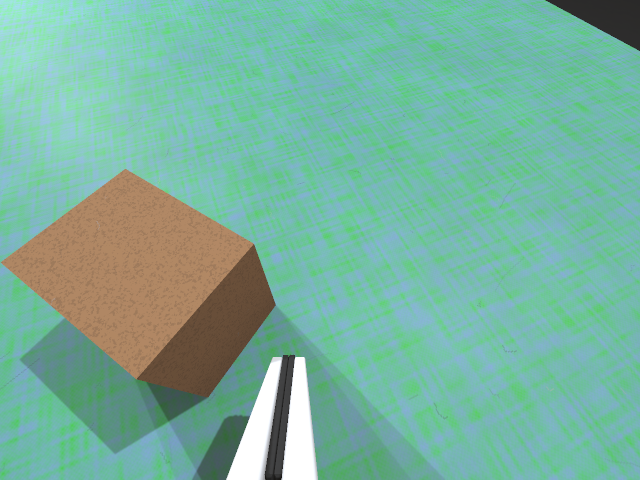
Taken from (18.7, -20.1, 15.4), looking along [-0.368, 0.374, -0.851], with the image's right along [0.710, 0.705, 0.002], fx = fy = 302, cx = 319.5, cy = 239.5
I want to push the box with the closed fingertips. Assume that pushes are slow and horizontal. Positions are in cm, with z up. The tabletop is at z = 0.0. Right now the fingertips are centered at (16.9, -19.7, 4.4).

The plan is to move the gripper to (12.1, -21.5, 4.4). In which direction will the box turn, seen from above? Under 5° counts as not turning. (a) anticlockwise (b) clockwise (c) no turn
b

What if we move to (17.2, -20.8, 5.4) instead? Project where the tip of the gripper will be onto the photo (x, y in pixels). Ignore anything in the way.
(264, 401)

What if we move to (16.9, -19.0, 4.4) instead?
(305, 354)

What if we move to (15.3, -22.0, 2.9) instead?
(218, 391)

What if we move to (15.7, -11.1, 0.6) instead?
(393, 249)

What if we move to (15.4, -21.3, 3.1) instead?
(233, 378)

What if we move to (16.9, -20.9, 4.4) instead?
(261, 399)
